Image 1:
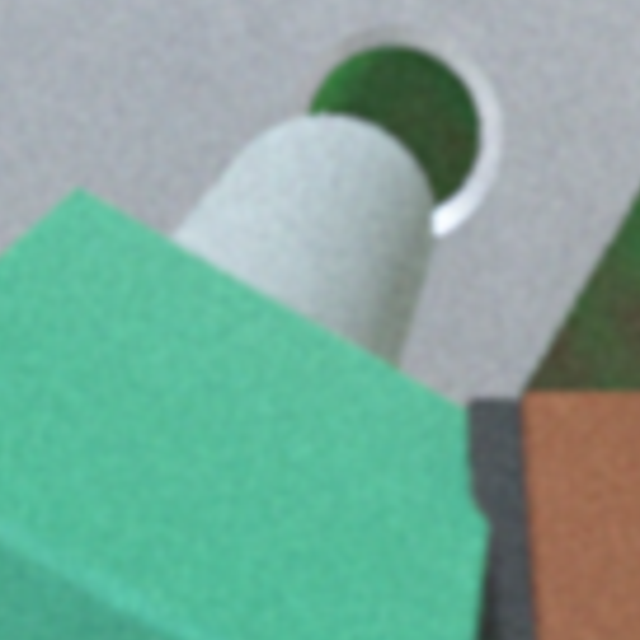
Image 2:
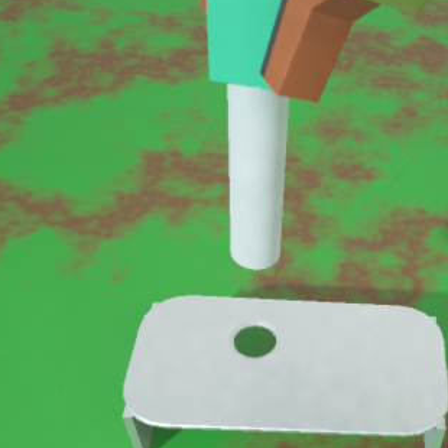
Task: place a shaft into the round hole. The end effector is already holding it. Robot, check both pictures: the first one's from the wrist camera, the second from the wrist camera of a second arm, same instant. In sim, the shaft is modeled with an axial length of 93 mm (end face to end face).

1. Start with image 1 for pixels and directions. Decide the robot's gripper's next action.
Tilt the shaft's tail end 3° right and 3° up in the image, pivoting on its leading end. Move the shaft 3.4 mm right and 1.4 mm up in the image. Then push it straight in.
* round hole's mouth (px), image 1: (393, 135)
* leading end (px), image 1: (326, 225)
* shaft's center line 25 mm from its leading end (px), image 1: (279, 314)
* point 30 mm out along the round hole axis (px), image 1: (383, 180)
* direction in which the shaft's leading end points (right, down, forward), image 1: [0.07, -0.34, 0.94]
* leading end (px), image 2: (255, 252)
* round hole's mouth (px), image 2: (255, 339)
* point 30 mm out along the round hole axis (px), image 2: (249, 277)
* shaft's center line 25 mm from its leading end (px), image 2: (256, 184)
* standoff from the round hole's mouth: 42.9 mm
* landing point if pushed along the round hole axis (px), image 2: (262, 344)
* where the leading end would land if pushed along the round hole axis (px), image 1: (352, 152)
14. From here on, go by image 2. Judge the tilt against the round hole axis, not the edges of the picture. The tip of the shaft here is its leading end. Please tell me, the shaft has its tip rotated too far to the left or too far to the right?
Too far to the left.
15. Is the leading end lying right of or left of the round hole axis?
right
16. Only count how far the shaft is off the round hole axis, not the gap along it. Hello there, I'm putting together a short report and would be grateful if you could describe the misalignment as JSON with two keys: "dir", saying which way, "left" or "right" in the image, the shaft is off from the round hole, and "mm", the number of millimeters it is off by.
{"dir": "right", "mm": 2.5}
